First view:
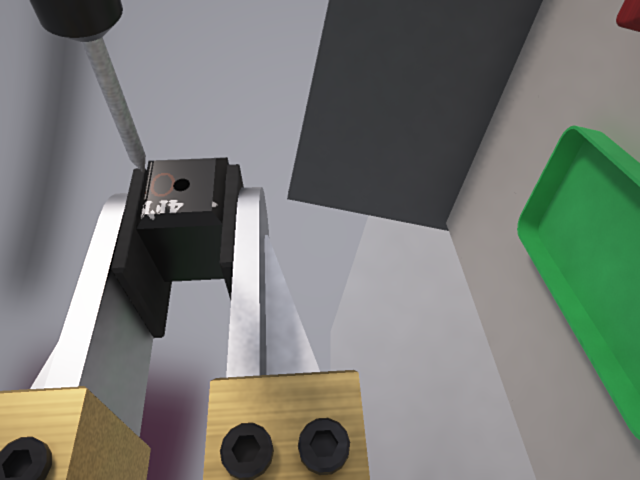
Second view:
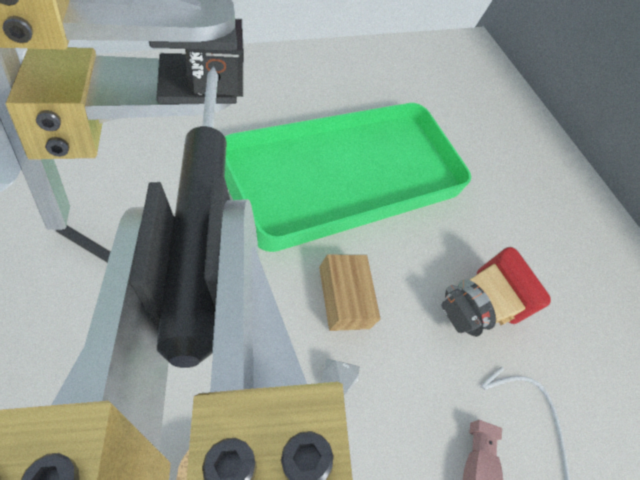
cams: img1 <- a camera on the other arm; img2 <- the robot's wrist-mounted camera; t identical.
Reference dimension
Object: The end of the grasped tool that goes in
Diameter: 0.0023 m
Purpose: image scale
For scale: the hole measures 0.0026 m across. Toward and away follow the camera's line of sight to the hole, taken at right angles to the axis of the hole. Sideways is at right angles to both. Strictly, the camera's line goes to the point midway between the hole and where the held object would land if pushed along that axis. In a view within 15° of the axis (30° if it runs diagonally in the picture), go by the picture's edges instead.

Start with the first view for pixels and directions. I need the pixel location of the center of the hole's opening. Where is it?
(181, 184)
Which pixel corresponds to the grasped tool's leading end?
(143, 171)
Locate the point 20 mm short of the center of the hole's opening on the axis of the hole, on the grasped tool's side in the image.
(143, 78)
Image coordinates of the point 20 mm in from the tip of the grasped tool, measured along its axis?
(100, 60)
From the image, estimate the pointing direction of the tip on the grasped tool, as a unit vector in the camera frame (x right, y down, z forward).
[-0.06, 0.53, 0.85]
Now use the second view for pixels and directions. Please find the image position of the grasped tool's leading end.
(213, 67)
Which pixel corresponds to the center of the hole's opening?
(215, 76)
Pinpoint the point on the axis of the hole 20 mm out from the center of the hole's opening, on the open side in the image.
(214, 126)
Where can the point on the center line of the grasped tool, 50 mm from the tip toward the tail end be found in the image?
(196, 235)
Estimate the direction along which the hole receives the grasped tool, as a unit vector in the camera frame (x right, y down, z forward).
[-0.13, -0.75, 0.65]
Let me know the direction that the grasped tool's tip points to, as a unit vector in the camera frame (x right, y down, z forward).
[-0.08, -0.78, 0.62]
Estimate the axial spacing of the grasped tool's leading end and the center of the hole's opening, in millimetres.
3.6 mm
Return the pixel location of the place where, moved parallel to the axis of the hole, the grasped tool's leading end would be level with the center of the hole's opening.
(213, 59)
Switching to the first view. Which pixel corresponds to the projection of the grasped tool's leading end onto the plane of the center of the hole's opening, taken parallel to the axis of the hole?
(150, 187)
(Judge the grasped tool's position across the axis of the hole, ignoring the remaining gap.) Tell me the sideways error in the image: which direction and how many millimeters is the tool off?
Left, 4.5 mm
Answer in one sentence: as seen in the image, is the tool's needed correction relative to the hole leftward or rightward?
Its needed correction is rightward.
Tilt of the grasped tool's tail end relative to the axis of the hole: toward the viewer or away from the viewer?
Toward
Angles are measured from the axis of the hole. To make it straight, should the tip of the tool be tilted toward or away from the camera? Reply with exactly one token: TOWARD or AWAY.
TOWARD
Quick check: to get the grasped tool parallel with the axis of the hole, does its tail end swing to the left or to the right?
Left
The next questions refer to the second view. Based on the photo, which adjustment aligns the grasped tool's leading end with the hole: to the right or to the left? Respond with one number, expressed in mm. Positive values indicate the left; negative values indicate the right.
-0.5
